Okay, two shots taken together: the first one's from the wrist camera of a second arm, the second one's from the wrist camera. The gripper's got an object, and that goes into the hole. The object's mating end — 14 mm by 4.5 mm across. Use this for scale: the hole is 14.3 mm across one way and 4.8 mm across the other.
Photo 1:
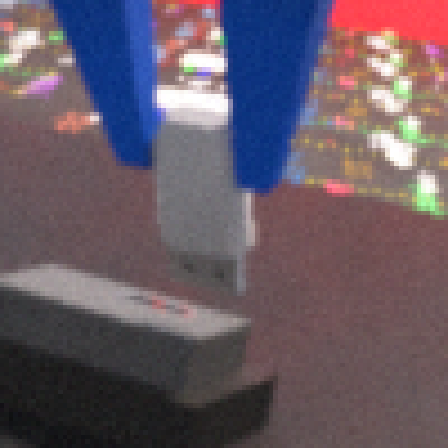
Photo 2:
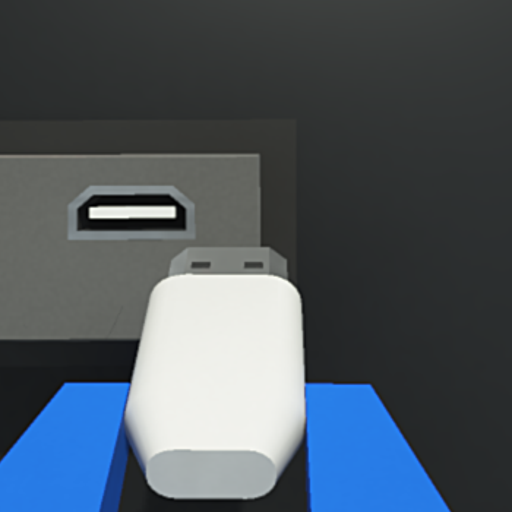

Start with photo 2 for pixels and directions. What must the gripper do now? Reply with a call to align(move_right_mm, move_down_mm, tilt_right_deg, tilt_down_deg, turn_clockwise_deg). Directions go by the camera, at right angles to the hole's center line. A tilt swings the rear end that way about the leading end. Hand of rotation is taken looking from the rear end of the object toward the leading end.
align(-13.0, -5.8, 1, -27, 0)
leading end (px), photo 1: (210, 282)
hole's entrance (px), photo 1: (156, 304)
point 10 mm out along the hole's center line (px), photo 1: (165, 253)
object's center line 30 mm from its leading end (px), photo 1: (198, 139)
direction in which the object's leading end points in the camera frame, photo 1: [0.15, 0.71, 0.69]
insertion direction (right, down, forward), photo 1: [-0.14, 0.92, 0.37]
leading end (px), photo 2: (229, 262)
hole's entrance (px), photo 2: (131, 212)
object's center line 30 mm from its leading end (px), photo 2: (214, 435)
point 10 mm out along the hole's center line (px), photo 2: (120, 215)
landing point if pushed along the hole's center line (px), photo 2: (230, 256)
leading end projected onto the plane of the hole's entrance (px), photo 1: (202, 325)
